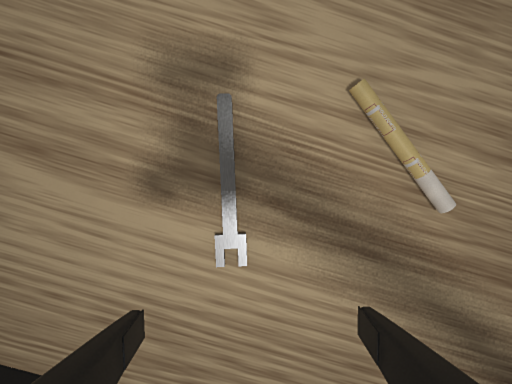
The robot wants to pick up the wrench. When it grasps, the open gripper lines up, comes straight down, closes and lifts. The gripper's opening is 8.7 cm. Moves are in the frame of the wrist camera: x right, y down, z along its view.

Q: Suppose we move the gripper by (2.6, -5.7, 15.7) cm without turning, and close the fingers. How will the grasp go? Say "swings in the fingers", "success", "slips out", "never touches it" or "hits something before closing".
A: hits something before closing
